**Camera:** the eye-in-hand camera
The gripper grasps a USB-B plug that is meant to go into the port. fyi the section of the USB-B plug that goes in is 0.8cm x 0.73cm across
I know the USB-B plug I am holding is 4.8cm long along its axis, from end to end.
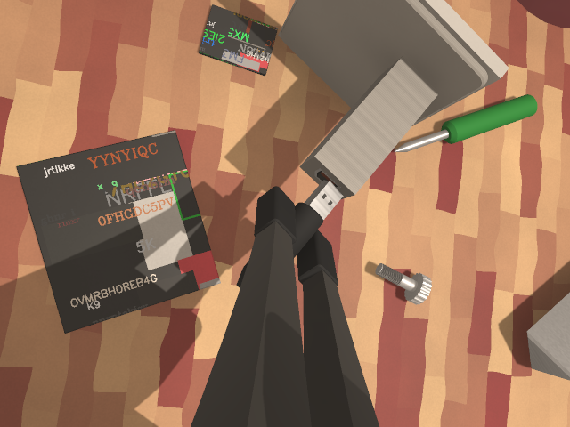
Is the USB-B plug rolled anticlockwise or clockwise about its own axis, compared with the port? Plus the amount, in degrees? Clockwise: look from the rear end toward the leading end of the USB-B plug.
Clockwise, 16°
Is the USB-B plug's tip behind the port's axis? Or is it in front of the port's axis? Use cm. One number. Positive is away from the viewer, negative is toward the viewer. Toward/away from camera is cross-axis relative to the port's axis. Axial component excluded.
0.1
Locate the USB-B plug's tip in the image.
(331, 187)
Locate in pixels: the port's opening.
(325, 180)
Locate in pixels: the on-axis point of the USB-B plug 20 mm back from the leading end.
(297, 228)
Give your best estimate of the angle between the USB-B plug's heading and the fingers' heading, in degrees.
57°
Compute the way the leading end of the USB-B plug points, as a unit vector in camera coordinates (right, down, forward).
[0.63, -0.74, 0.21]
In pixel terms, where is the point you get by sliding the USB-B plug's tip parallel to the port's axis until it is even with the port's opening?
(332, 186)
